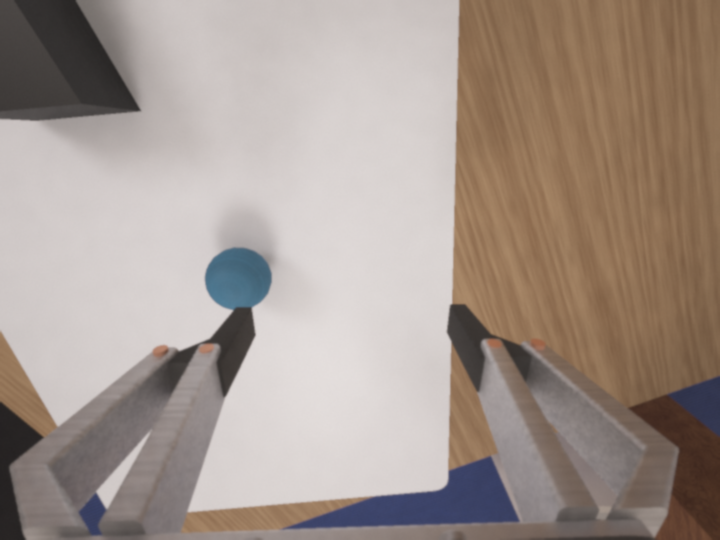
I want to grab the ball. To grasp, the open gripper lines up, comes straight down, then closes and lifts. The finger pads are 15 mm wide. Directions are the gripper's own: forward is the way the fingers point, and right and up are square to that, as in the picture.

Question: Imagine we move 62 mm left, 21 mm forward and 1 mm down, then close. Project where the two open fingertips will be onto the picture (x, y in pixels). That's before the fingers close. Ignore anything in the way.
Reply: (139, 302) and (313, 299)

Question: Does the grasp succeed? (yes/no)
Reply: no
